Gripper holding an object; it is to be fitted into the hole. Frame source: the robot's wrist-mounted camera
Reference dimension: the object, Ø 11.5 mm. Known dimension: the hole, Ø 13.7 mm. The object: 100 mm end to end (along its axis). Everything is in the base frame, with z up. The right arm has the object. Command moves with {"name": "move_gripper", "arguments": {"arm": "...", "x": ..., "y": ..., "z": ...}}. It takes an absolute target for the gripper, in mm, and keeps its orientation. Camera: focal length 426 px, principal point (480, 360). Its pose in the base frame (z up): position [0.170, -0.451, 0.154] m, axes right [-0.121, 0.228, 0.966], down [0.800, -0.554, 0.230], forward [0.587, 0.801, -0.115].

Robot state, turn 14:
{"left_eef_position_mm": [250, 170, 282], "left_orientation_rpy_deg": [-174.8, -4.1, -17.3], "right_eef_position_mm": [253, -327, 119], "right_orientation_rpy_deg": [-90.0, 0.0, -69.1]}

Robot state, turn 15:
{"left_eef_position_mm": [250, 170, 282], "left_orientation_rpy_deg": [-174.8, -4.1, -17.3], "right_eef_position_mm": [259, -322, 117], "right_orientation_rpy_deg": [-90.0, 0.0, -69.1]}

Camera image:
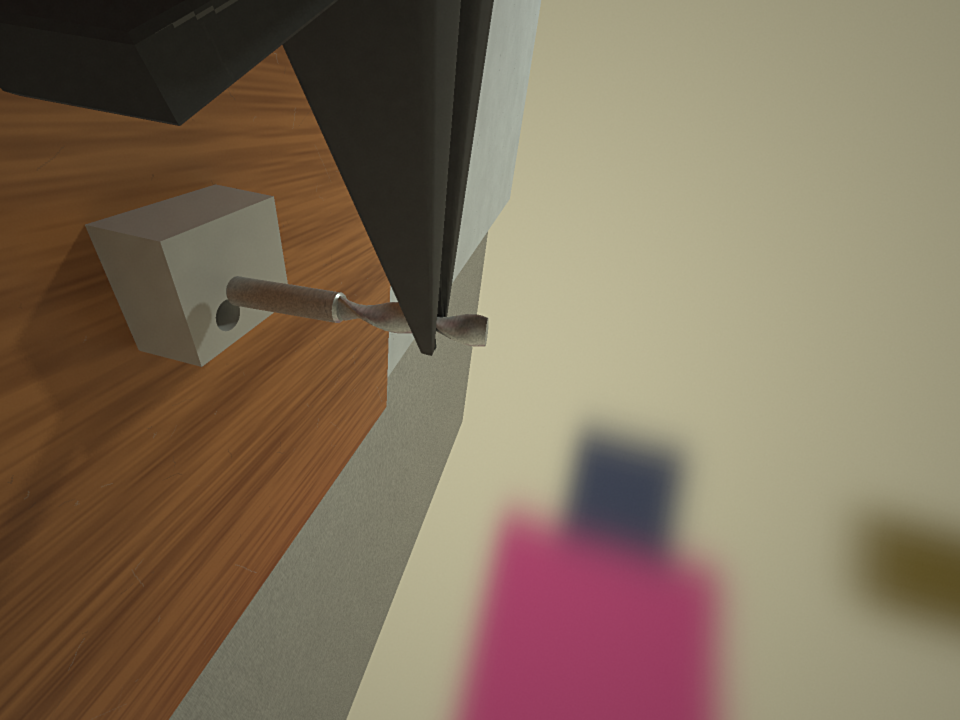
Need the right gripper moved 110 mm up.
{"name": "move_gripper", "arguments": {"arm": "right", "x": 259, "y": -322, "z": 227}}
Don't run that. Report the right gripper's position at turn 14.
[253, -327, 119]
